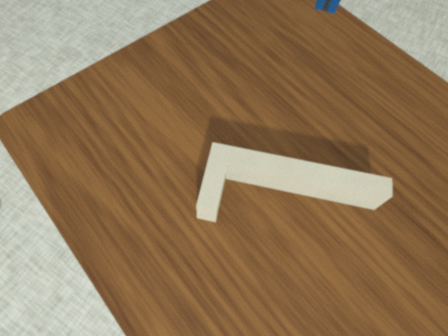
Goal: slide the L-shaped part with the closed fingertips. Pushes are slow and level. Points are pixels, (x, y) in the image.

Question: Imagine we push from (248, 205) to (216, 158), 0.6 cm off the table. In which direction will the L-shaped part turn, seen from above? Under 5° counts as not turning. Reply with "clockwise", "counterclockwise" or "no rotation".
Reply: clockwise
